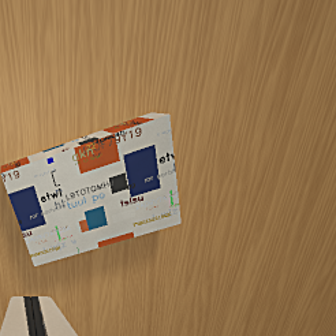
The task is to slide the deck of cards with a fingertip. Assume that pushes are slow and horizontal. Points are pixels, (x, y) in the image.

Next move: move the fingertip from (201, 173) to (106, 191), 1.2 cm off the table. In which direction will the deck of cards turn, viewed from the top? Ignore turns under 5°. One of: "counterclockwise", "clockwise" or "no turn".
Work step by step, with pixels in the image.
In the image, it goes mostly left.
The center of mass is at (89, 194).
The push's line passes through the center of mass.
Pushing left, through the center of mass, slides it with almost no turn.
Answer: no turn
